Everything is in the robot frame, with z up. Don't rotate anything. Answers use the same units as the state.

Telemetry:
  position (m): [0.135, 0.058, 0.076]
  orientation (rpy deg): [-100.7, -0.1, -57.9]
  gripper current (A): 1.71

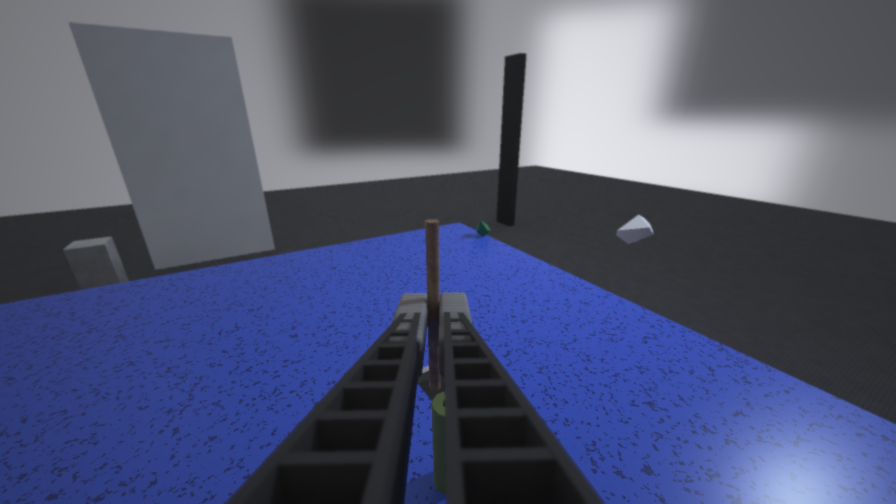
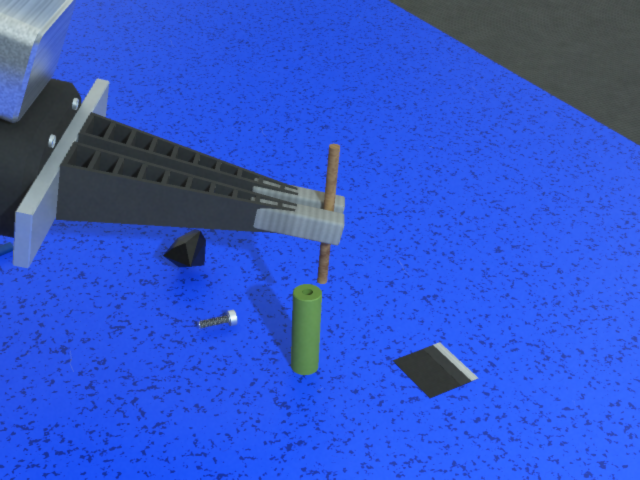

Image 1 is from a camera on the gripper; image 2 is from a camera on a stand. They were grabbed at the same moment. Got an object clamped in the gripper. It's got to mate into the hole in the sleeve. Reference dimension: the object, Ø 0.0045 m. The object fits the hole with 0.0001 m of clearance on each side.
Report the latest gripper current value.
1.71 A

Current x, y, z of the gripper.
[0.135, 0.058, 0.076]

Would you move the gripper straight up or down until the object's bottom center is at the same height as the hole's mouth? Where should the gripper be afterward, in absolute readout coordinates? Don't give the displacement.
[0.135, 0.058, 0.074]
